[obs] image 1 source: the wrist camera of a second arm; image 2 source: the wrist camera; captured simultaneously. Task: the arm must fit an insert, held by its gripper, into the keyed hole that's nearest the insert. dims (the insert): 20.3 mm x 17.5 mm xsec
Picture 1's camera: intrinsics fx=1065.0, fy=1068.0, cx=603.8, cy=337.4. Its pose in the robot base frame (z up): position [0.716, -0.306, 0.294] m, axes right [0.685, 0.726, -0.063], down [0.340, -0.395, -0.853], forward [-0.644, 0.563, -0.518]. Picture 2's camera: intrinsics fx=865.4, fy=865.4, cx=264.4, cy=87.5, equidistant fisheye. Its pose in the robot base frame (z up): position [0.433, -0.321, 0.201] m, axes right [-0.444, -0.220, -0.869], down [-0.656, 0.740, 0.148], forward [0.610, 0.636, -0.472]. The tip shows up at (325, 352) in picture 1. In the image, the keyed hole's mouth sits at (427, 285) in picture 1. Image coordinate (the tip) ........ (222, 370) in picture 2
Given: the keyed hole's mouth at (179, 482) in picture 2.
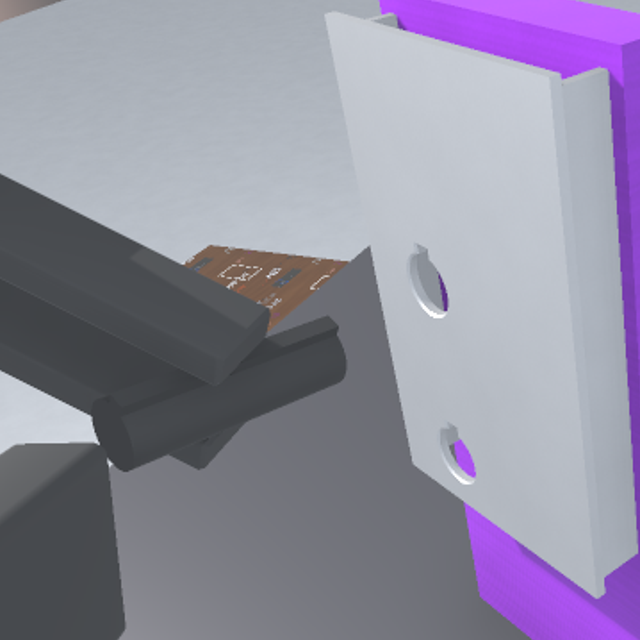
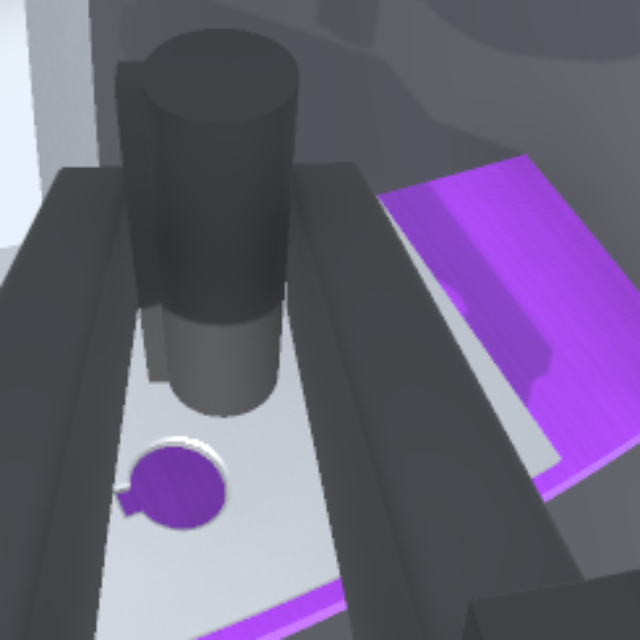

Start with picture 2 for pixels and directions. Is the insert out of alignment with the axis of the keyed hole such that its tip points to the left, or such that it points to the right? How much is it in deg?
right, 11.4°
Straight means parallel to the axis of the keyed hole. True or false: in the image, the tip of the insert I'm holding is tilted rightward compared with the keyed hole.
True
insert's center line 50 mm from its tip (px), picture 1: (146, 422)
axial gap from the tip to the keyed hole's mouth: 36 mm
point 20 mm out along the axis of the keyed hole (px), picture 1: (366, 313)
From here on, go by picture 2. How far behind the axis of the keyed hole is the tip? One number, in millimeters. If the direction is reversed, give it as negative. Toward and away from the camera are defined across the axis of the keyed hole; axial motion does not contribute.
+5
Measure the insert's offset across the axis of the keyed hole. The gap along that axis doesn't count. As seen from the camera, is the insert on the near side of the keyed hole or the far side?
far
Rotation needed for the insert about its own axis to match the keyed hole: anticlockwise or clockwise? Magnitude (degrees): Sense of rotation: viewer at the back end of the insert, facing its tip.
anticlockwise, 23.9°
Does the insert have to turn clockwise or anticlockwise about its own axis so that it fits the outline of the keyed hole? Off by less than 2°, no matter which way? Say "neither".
anticlockwise
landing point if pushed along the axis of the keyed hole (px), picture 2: (188, 460)
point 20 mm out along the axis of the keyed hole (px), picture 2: (196, 438)
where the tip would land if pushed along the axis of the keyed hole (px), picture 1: (436, 300)
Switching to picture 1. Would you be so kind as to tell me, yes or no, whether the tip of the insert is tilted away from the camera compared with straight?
Yes
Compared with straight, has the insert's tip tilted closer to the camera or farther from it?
Farther from the camera.
